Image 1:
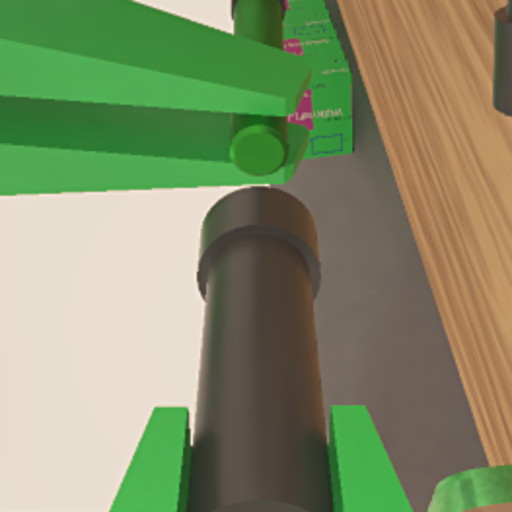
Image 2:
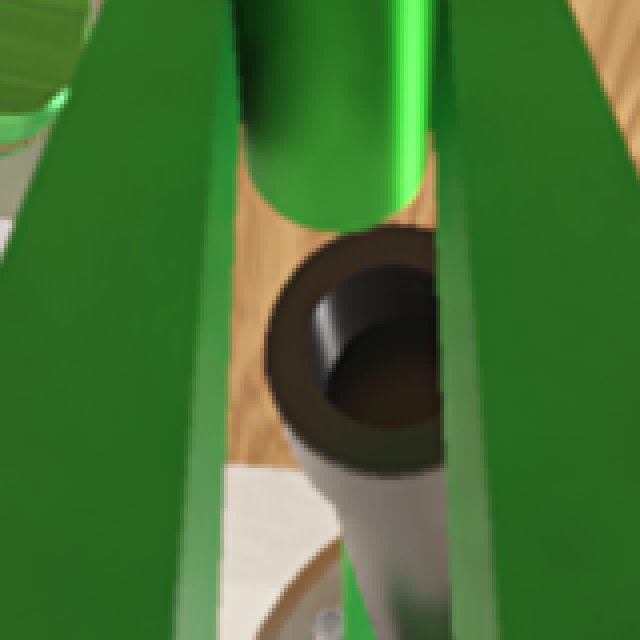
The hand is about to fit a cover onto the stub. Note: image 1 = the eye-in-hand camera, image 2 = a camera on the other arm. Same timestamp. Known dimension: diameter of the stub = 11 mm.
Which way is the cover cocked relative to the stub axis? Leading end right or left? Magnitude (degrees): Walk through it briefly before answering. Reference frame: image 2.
Leading end at (391, 344)
50 mm back along its center line: (440, 545)
If it were straight, that would be at (379, 546)
The difference has a component of 60.4 px right
At about 11.12 px/mm, that's 60.4 / 11.12 = 5.4 mm
Its back end leans asin(5.4 / 50) = 6° that way, so its leading end points left
=> left, 6 deg

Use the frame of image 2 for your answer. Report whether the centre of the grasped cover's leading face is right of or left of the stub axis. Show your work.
Leading end at (391, 344), stub at (336, 151)
Gap along the axis ≈ 30.9 mm
Pushed straight on, it lands at (402, 155)
Its miss has a component of 66.1 px right
Scale that way ≈ 16.85 px/mm
Offset = 66.1 / 16.85 = 3.9 mm
=> right
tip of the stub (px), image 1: (259, 154)
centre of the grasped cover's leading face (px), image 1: (258, 237)
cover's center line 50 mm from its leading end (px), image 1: (259, 450)
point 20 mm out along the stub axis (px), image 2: (336, 282)
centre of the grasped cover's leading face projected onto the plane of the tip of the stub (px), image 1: (257, 135)

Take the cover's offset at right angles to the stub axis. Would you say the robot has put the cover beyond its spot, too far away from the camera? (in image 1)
No

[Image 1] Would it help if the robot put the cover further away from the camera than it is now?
Yes
